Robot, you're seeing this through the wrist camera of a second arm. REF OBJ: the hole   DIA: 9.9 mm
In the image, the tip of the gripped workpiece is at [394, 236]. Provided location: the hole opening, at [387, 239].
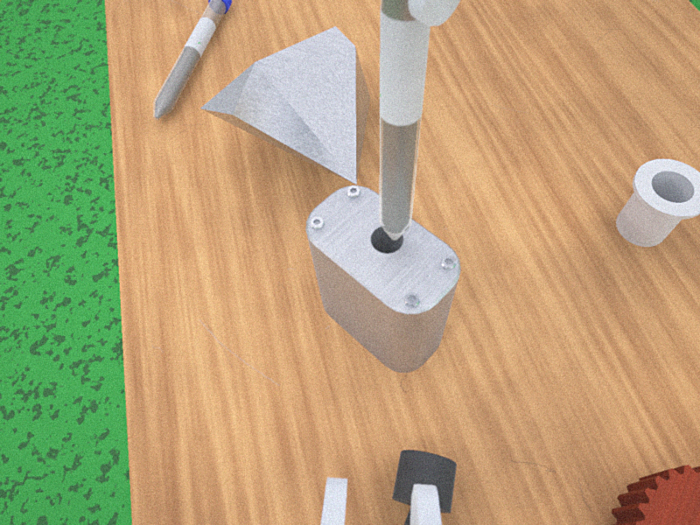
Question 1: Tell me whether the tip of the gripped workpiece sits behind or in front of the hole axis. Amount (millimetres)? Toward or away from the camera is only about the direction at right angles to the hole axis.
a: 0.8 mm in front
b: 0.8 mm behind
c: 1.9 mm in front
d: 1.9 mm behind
b
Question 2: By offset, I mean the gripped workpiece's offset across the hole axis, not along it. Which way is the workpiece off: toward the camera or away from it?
Away from the camera, 0.8 mm.
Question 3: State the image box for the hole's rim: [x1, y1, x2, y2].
[370, 225, 403, 253]
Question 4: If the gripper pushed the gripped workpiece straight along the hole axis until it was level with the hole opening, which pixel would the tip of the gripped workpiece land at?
[394, 237]
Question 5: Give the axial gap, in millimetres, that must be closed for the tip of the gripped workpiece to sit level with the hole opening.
0.2 mm
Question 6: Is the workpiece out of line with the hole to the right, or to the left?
right
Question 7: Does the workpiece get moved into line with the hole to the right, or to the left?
left
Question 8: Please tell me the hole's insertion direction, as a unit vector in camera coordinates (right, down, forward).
[0.04, 0.50, 0.87]
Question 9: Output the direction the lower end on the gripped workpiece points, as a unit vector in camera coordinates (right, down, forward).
[0.03, 0.54, 0.84]
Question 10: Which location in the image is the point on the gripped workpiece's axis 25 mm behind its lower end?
[397, 181]
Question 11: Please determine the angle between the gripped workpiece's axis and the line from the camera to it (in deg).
35
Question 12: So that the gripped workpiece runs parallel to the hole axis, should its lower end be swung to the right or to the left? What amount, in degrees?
0°
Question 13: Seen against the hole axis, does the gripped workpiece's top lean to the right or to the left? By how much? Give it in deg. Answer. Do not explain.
0°
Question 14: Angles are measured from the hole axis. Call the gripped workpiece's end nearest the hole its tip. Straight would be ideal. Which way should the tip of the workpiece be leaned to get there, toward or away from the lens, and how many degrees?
Away from the lens, 3°
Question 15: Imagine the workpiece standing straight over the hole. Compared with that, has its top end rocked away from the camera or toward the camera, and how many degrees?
Away from the camera, 3 degrees.
